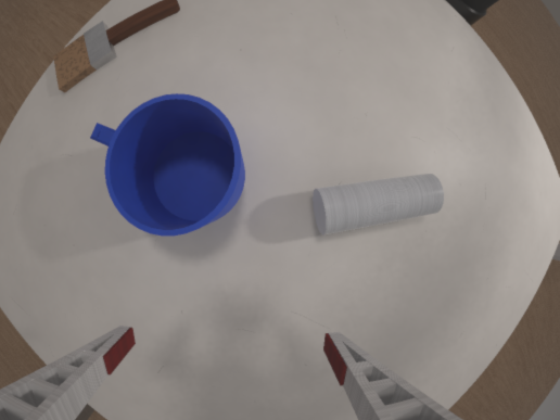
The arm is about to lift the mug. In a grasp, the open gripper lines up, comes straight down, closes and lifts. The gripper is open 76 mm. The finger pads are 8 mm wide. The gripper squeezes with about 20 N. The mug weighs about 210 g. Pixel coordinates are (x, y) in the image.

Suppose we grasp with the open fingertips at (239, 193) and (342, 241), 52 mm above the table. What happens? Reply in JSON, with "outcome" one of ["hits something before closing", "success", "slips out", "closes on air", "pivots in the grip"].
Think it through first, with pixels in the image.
Way in: a finger hits the mug at (233, 192).
Answer: {"outcome": "hits something before closing"}
